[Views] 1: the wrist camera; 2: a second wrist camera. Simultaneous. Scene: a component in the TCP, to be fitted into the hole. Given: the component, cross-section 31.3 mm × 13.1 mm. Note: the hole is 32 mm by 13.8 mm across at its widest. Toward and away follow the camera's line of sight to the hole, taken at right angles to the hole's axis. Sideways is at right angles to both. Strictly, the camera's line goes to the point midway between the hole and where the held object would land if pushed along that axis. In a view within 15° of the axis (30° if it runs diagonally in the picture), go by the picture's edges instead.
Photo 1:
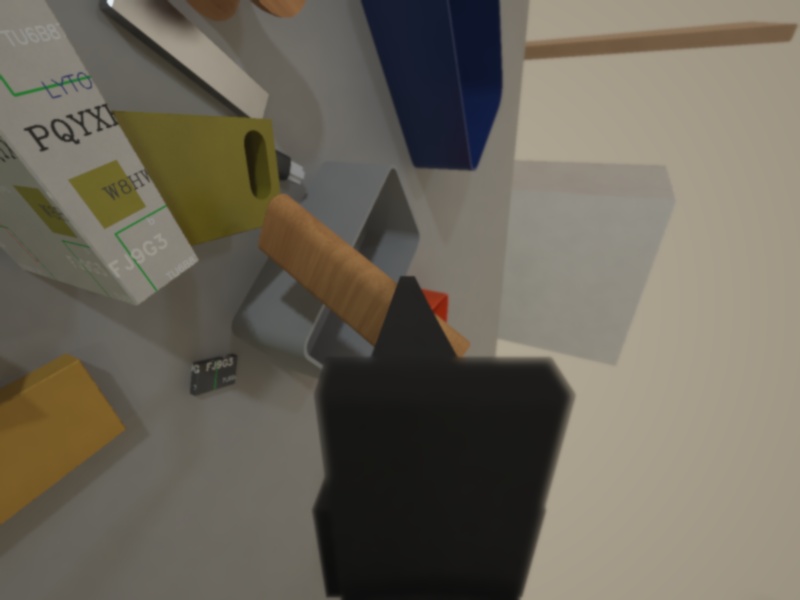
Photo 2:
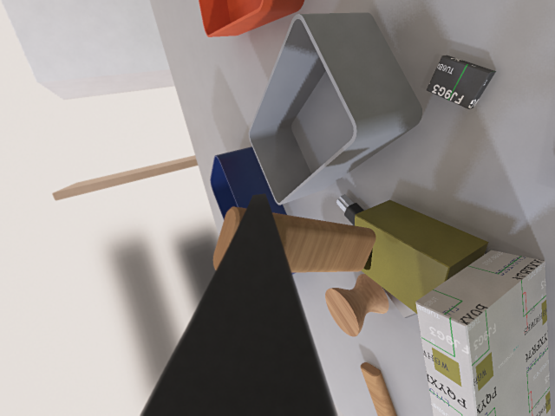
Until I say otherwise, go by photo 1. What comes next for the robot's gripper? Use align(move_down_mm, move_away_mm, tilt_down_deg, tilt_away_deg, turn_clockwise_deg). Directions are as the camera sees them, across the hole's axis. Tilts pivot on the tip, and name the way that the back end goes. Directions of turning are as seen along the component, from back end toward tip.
align(-24.8, 10.7, -29, -4, 2)
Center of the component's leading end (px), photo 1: [271, 221]
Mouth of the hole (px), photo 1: [258, 166]
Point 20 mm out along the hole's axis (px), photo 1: [290, 168]
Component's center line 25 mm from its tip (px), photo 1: [311, 254]
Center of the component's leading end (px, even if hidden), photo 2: [362, 249]
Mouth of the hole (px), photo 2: [365, 253]
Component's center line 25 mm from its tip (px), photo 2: [339, 248]
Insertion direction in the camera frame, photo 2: [0.87, -0.31, 0.39]
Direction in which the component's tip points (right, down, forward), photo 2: [0.79, 0.15, 0.60]
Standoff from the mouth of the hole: 19 mm
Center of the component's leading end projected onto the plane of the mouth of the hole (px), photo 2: [383, 239]
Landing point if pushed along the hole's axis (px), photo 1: [241, 217]
